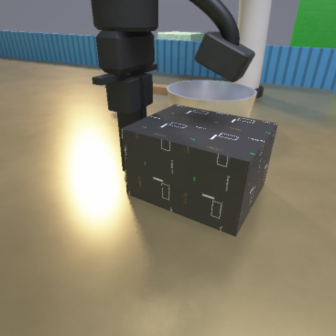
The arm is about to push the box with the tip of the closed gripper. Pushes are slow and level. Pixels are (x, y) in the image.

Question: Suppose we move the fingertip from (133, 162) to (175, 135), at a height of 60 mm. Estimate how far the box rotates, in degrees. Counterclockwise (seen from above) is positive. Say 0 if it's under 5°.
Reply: -16
